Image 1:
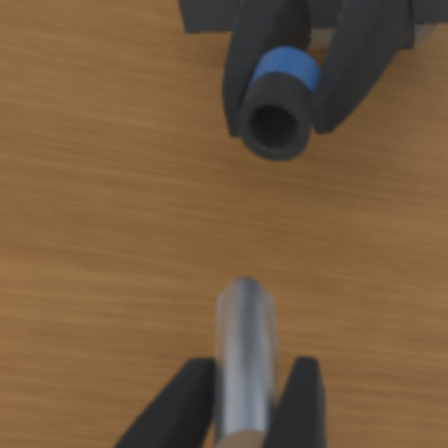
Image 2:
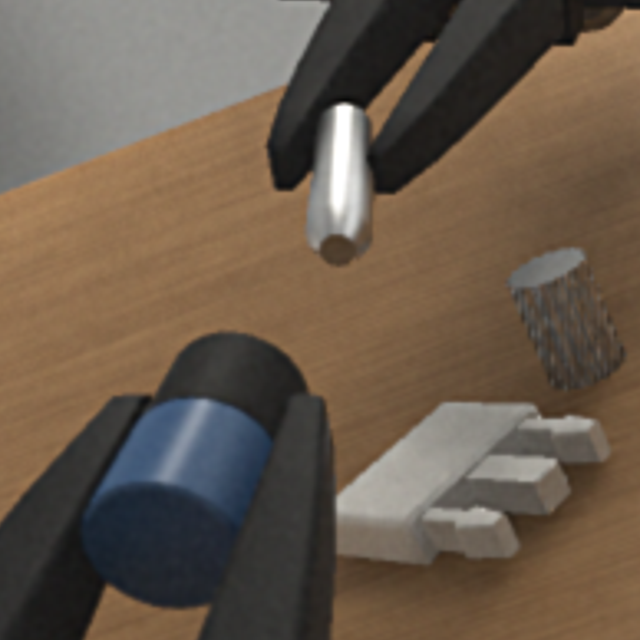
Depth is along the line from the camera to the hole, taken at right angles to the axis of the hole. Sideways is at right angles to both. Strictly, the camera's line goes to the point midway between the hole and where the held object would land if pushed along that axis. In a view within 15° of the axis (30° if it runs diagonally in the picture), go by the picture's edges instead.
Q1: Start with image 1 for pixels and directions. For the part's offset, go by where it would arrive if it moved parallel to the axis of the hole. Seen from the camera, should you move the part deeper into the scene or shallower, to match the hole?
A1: Shallower

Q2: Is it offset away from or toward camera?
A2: Away

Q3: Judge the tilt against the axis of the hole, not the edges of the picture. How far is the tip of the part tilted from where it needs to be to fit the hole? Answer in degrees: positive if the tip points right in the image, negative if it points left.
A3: -9°

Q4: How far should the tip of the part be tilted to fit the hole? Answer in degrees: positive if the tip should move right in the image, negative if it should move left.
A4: +9°

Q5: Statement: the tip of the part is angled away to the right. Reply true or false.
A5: false

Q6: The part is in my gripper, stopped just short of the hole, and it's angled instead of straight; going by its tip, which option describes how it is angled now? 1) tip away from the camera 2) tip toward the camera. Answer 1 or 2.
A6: 1

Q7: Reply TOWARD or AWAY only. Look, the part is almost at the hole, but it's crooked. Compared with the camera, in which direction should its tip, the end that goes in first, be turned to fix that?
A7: TOWARD

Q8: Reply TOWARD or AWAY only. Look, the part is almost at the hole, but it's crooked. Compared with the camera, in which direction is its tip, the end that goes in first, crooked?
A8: AWAY

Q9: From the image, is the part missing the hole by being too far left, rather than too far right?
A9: No

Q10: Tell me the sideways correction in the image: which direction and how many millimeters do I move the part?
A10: Left, 3.9 mm
